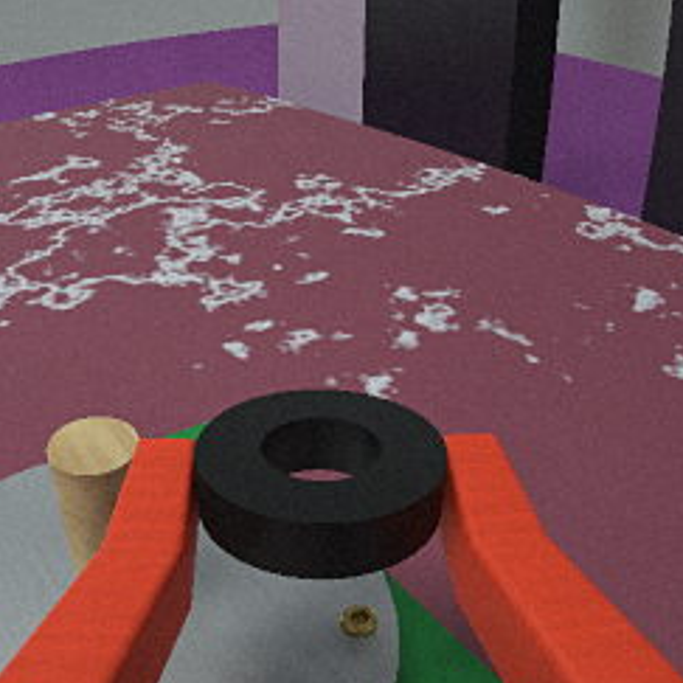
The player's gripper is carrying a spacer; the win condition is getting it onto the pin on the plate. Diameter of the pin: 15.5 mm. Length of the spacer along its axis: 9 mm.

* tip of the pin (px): [92, 444]
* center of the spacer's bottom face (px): [319, 501]
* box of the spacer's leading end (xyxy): [198, 439, 440, 581]
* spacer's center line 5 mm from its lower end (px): [320, 472]
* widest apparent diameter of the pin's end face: 93 px
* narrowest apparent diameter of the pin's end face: 57 px
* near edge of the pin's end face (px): [89, 475]
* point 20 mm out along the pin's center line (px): [75, 341]
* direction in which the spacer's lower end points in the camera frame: [0.01, 0.93, 0.37]
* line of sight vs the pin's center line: 52°
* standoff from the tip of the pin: 2 mm
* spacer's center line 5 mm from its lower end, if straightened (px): [321, 475]
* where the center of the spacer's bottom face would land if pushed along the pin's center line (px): [319, 513]

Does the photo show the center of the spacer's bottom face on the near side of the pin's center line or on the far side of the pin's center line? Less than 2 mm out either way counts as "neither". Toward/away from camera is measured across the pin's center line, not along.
near side

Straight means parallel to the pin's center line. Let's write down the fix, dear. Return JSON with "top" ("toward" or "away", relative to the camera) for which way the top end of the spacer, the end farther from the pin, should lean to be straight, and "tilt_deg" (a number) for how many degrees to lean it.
{"top": "toward", "tilt_deg": 8}

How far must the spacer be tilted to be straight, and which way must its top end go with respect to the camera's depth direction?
8 degrees, top end toward the camera
